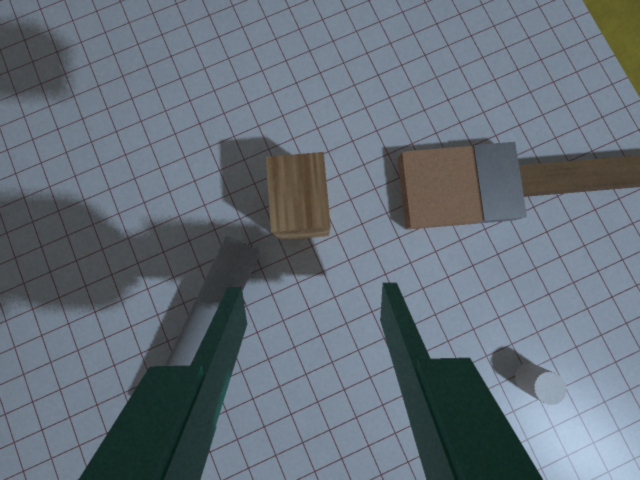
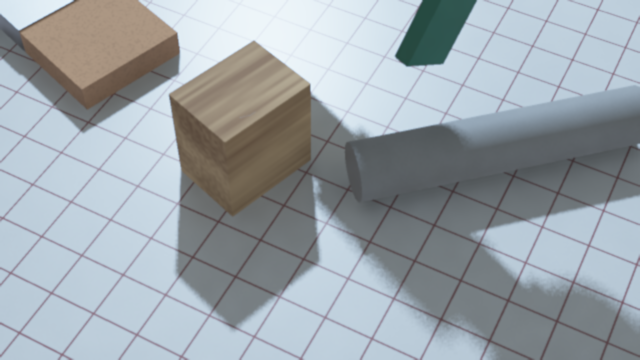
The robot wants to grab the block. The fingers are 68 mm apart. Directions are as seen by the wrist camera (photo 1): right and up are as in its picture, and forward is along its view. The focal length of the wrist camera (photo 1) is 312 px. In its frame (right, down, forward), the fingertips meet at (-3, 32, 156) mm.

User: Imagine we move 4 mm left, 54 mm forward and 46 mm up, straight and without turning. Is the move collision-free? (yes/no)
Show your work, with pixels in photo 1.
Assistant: Path of the gripper's tip: (313, 303) to (309, 219)
Height above the table: 43 mm to -6 mm
After 31 mm, a finger hits the rod at (241, 274).
Answer: no

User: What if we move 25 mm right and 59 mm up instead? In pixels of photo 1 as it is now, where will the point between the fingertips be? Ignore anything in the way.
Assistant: (362, 186)

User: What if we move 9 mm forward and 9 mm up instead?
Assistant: (313, 283)

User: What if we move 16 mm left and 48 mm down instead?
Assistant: (281, 399)

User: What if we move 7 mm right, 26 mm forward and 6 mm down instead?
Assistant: (325, 305)

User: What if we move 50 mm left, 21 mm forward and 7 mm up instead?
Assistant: (225, 283)

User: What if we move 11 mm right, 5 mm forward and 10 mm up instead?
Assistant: (335, 281)

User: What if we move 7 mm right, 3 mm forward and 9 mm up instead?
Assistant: (327, 284)
